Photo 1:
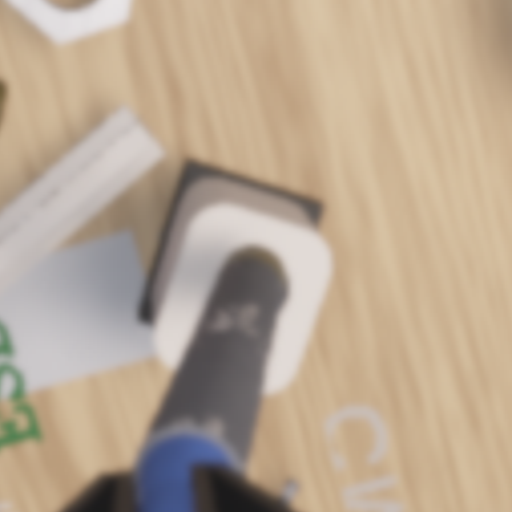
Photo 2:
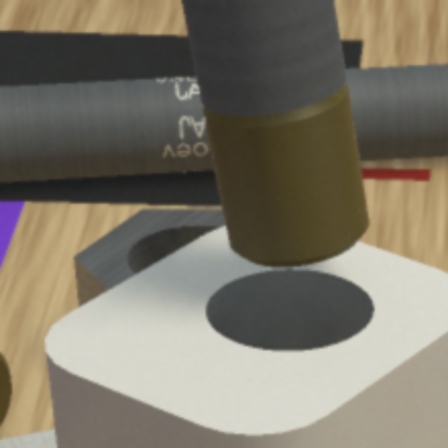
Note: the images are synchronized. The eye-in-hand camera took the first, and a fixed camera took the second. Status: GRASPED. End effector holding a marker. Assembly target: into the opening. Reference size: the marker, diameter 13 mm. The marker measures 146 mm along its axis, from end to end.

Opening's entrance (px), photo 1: x=251, y=289
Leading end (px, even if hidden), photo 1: x=253, y=276
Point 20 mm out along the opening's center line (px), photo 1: x=261, y=314
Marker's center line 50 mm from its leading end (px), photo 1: x=233, y=338
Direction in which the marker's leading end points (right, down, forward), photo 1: [0.08, -0.28, 0.96]
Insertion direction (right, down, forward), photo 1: [-0.07, -0.30, 0.95]
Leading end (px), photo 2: x=301, y=242
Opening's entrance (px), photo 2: x=290, y=309
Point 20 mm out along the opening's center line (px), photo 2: x=282, y=103
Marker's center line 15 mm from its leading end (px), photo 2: x=272, y=83
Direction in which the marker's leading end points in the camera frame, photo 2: [0.12, 0.81, 0.58]
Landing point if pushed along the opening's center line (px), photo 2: x=302, y=290
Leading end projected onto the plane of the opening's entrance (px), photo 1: x=251, y=270
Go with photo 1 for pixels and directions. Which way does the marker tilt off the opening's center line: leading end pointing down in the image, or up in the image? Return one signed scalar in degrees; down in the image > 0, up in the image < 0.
+1.4
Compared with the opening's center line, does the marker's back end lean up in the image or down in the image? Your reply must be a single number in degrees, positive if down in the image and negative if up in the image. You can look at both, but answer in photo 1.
-1.4
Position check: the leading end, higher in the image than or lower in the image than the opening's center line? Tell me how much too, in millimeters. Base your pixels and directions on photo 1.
Higher, 3.7 mm
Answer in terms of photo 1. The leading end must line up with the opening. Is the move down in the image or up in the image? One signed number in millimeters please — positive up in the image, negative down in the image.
-3.7
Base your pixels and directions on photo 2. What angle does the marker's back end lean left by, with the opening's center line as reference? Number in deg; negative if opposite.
+7.8
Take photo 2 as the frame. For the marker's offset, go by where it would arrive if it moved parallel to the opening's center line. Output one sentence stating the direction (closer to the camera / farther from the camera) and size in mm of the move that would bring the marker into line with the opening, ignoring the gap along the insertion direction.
Move it 3.5 mm closer to the camera.
